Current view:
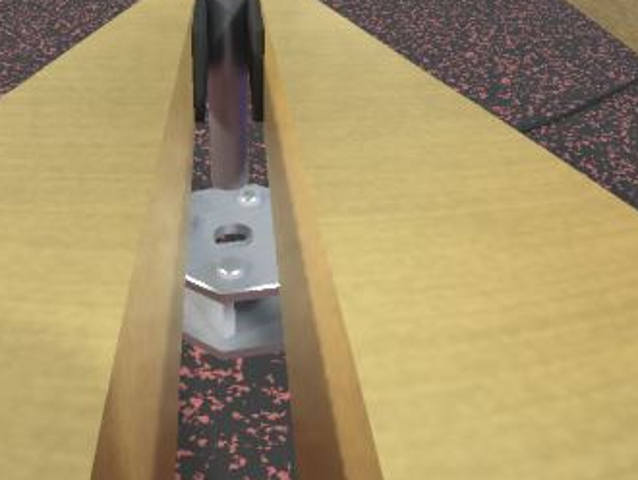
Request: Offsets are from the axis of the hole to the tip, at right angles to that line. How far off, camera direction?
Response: 2.8 mm too far from the camera.
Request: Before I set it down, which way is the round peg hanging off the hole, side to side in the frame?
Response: Left
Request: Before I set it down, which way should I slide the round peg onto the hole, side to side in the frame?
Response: Right
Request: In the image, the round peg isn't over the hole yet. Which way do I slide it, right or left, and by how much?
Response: Right, 0.7 mm
